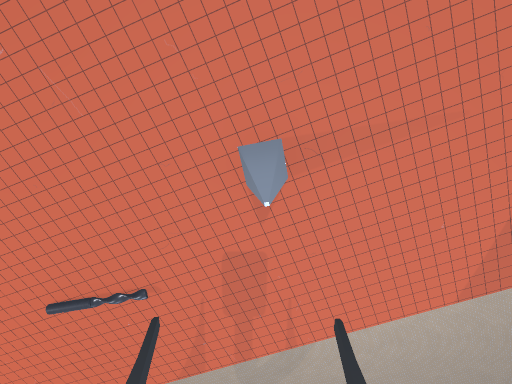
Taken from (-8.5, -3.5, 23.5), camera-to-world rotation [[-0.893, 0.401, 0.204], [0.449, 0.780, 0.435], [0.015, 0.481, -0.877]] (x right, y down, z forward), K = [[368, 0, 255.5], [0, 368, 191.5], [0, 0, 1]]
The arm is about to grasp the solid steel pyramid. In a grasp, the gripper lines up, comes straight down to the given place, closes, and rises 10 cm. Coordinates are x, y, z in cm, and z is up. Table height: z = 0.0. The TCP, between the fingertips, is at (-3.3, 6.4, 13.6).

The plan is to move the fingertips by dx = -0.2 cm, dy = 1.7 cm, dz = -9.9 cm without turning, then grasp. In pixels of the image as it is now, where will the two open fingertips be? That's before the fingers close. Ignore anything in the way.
(210, 214) and (315, 216)

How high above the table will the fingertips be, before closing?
3.7 cm

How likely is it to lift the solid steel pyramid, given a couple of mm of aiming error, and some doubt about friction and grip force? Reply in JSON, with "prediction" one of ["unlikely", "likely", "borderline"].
{"prediction": "unlikely"}
